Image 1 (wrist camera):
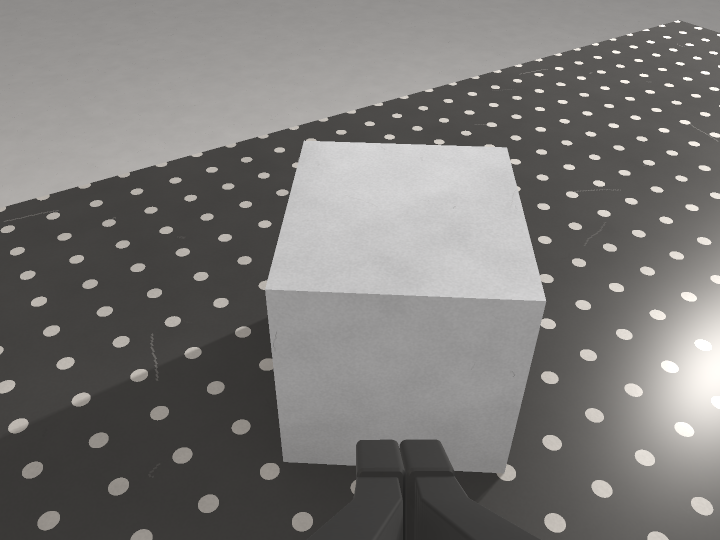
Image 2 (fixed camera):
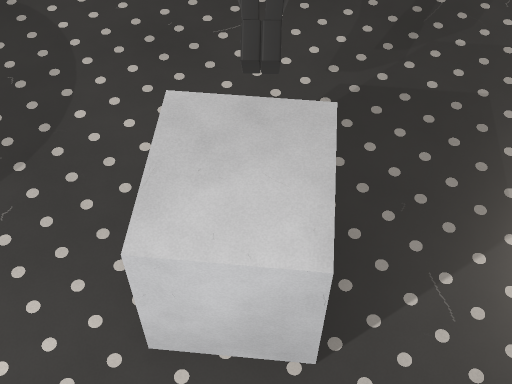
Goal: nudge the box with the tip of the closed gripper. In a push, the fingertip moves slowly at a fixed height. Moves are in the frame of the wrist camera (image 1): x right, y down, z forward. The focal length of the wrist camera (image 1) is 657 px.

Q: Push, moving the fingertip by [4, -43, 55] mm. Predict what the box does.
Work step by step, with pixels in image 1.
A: The push goes from [398, 497] to [400, 286].
In image 1, it goes mostly up.
The center of mass is at [399, 298]. Projected to the push's height, it's at [401, 263].
The push's line passes through the center of mass.
Pushing up, through the center of mass, slides it with almost no turn.
Answer: It slides along with almost no turn.

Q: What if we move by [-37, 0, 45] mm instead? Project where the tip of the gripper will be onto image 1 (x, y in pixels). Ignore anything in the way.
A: [255, 441]

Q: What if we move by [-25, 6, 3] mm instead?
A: [282, 519]

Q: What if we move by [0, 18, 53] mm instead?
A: [388, 495]

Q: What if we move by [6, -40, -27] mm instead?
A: [442, 318]

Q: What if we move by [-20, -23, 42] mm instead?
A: [316, 361]
